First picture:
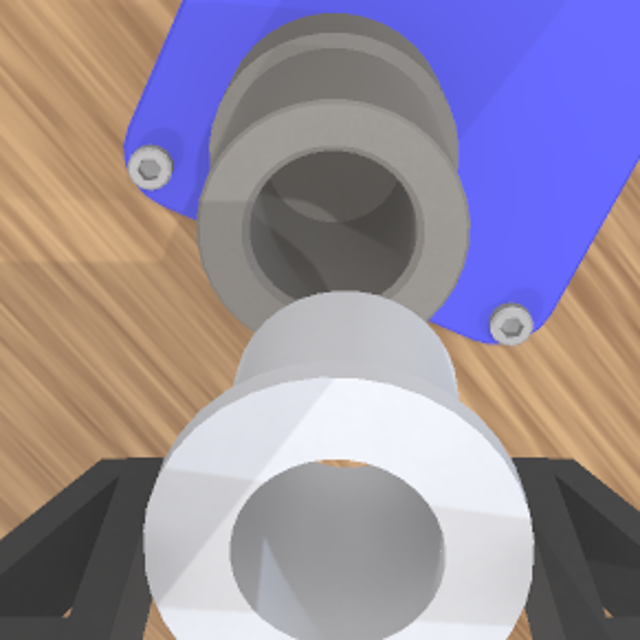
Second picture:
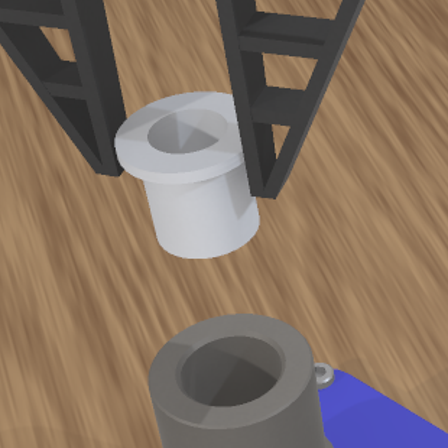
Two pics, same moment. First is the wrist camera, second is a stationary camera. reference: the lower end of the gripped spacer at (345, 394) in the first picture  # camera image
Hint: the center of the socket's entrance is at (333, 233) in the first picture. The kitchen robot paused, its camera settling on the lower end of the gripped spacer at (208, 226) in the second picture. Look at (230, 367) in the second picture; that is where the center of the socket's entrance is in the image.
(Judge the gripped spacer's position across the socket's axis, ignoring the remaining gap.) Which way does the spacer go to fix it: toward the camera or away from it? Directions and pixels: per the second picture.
Away from the camera, 0.9 mm.
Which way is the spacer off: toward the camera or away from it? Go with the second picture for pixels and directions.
Toward the camera, 0.9 mm.
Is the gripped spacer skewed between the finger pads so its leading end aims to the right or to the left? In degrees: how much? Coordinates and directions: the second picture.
2 deg right
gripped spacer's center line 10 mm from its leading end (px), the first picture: (341, 469)
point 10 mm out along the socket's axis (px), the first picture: (332, 271)
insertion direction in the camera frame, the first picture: [0.00, -0.26, 0.97]
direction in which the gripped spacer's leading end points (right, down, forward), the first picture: [0.03, -0.24, 0.97]
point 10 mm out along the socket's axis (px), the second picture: (222, 325)
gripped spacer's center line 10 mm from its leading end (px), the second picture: (197, 176)
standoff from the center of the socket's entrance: 32.2 mm
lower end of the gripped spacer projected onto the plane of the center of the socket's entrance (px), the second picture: (235, 370)
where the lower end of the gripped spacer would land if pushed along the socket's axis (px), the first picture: (343, 237)
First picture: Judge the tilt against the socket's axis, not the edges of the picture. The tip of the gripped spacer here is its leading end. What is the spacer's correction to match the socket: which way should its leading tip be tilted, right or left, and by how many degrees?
Left, 2 degrees
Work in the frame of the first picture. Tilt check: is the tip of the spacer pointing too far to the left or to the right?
right
